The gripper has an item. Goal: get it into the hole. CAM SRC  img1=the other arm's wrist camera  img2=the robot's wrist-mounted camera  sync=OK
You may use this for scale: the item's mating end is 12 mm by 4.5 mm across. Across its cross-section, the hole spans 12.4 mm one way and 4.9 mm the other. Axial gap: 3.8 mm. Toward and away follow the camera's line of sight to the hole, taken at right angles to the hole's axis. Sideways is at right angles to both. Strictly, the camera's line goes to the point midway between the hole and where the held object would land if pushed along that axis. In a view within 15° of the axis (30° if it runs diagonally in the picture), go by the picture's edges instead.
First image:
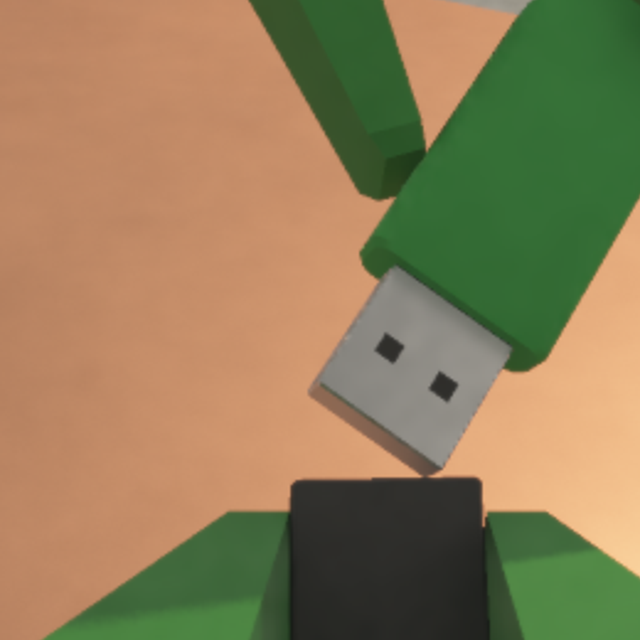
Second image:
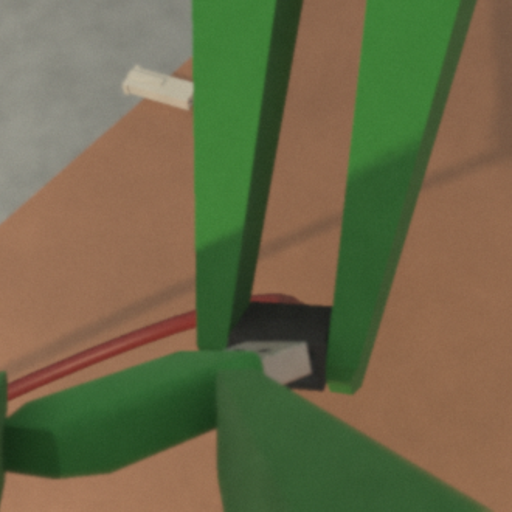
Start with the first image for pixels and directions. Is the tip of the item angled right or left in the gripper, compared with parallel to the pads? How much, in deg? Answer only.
49 deg left
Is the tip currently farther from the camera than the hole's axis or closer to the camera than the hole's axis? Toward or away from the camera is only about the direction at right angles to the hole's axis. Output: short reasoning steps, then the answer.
The first image: tip at x=372, y=432, hole at x=384, y=487
The second image: tip at x=278, y=356, hole at x=275, y=364
Let g be the gap along the axis, d the offset away from the first image's camera, and s the offset to the right in the first image
s ≈ -0.8 mm
In the first image it looks 4.3 mm out along the axis: 0.97 g - 0.23 d = 4.3
In the second image it looks -1.2 mm out along the axis: 0.32 g + 0.89 d + 0.31 s = -1.2
Solving: g = 3.9 mm, d = -2.5 mm
Final answer: Closer
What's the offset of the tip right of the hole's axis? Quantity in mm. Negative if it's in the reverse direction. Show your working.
Tip at x=372, y=432, hole at x=384, y=487
Gap along the axis ≈ 3.8 mm
Pushed straight in, it lands at x=373, y=481
Its miss has a component of 10.4 px left
Scale that way ≈ 12.69 px/mm
Offset = 10.4 / 12.69 = 0.8 mm
Final answer: -0.8
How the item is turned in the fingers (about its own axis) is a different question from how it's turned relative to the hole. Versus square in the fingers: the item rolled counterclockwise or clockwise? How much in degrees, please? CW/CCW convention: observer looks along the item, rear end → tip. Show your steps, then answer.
Across its tip, its midline runs from x=310, y=388 to x=434, y=476
Square in the fingers, that would run from x=308, y=393 to x=437, y=471
So it's rolled about 15° counterclockwise
Final answer: 15 deg counterclockwise
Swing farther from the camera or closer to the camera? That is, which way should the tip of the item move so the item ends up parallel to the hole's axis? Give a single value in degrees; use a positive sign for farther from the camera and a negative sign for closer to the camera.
5
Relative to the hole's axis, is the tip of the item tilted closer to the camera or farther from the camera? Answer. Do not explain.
Closer
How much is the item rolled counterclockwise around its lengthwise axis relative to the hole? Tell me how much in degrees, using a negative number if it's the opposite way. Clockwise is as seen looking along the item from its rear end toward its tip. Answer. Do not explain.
13
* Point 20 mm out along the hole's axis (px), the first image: x=377, y=249
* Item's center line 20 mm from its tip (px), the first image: x=494, y=235
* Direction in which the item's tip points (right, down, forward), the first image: [-0.51, 0.71, -0.49]
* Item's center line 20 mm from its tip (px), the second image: x=181, y=393
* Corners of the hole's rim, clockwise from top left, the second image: x=234, y=345, x=316, y=351, x=316, y=383, x=234, y=377
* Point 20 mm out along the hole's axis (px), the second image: x=255, y=409
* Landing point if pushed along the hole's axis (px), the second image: x=281, y=349
